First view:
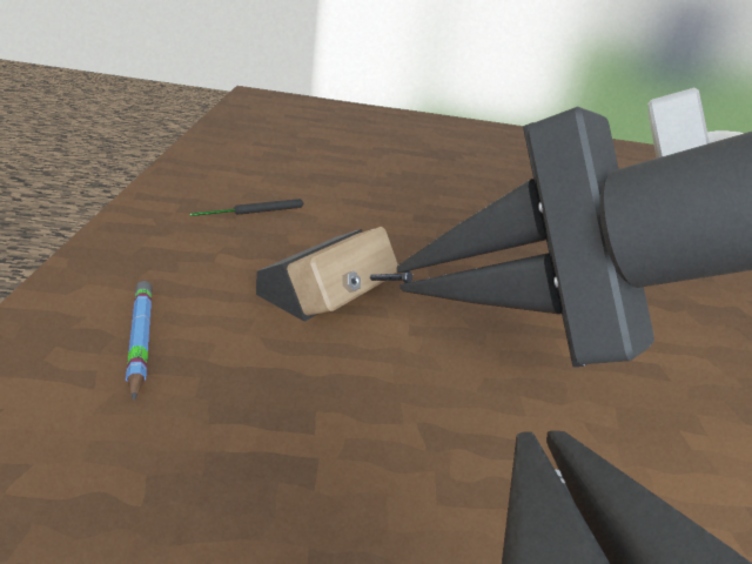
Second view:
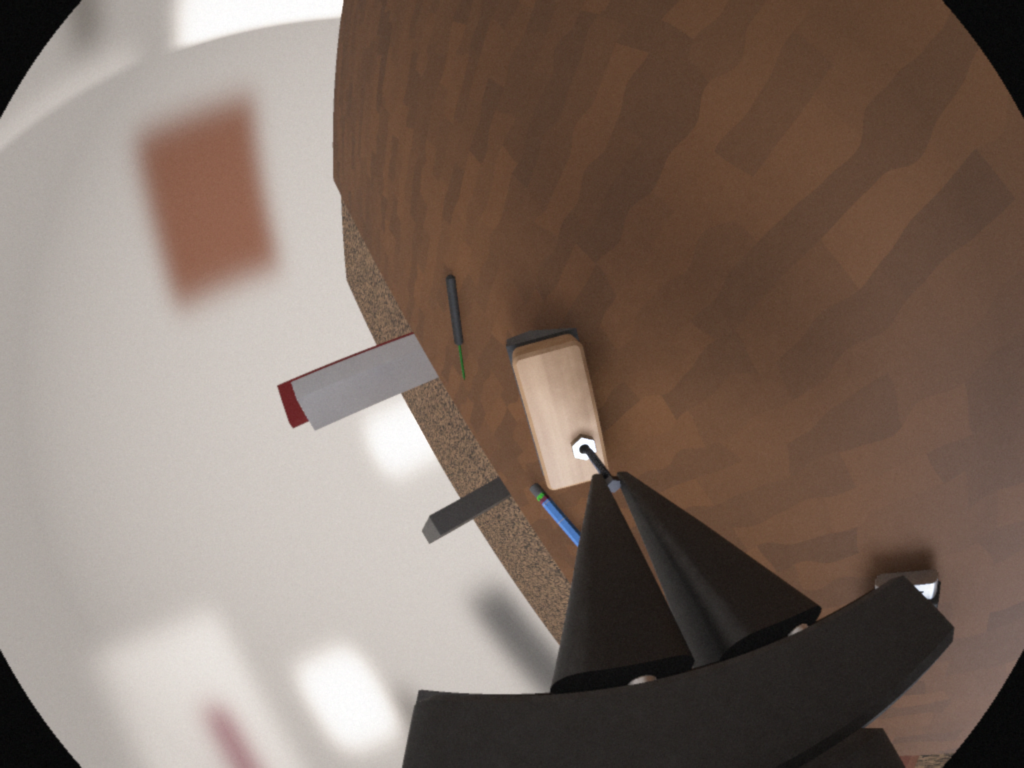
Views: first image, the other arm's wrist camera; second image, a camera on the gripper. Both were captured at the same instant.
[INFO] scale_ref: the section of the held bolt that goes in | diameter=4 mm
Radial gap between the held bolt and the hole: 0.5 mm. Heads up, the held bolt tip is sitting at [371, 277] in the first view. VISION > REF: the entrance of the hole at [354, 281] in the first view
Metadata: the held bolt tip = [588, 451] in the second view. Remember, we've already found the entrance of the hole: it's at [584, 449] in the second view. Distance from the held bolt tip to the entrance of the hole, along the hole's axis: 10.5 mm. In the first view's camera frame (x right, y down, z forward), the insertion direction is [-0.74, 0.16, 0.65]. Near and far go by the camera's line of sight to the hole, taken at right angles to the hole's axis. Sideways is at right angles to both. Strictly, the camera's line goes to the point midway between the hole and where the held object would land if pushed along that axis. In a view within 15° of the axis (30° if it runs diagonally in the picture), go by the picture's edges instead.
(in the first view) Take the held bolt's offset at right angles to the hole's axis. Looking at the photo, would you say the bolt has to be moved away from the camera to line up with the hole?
No
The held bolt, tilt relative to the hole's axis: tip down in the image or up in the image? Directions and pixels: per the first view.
up
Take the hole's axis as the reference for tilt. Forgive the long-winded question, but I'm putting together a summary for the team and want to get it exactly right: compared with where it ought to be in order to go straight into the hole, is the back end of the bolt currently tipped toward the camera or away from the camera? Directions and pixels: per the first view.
Toward
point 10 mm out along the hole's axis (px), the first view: [366, 278]
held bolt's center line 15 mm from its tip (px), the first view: [390, 277]
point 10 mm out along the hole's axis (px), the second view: [588, 458]
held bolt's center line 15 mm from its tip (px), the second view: [600, 468]
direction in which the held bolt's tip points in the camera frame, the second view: [-0.15, -0.31, 0.94]
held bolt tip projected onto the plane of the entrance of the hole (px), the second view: [584, 441]
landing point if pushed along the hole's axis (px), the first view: [359, 280]
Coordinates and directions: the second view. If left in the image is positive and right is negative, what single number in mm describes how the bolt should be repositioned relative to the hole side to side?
+1.6 mm
